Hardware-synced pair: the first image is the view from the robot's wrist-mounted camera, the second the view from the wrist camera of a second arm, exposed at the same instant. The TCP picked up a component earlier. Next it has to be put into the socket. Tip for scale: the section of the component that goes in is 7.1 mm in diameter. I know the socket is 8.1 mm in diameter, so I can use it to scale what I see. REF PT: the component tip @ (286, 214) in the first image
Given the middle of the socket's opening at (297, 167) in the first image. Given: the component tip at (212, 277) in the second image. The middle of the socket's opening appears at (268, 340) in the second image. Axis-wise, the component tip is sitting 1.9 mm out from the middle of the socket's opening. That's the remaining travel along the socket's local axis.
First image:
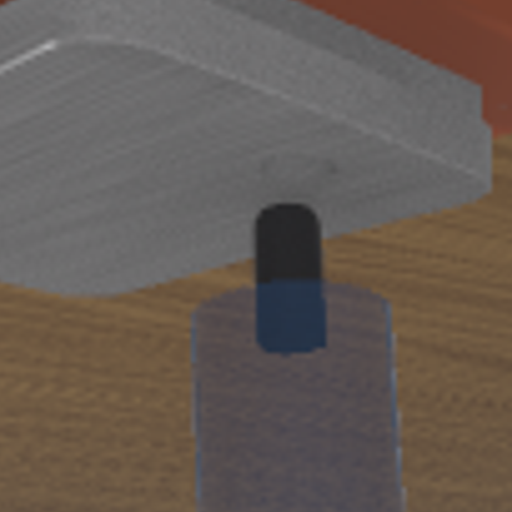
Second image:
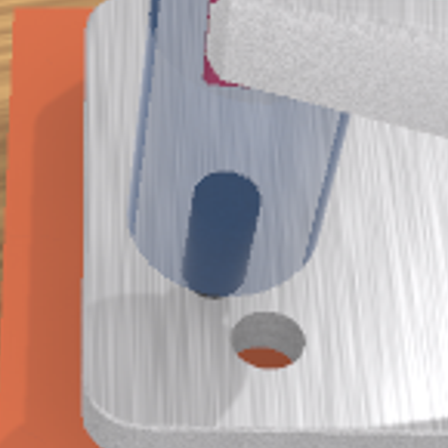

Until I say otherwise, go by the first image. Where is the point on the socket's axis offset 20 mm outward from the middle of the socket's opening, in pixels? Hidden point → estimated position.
(293, 362)
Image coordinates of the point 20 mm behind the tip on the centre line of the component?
(294, 396)
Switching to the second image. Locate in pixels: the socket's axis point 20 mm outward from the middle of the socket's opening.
(288, 214)
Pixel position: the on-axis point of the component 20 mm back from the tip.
(233, 165)
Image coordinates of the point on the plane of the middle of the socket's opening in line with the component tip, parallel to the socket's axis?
(211, 288)
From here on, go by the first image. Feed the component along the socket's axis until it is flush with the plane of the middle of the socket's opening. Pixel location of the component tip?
(286, 196)
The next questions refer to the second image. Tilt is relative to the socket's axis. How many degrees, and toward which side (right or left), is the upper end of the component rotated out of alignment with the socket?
2° to the right
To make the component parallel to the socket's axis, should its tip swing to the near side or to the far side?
near side
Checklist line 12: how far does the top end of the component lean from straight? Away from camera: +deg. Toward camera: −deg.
-6°
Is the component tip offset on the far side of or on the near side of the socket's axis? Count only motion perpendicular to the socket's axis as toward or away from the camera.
far side
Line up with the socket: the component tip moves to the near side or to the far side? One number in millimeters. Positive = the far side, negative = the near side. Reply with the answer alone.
-6
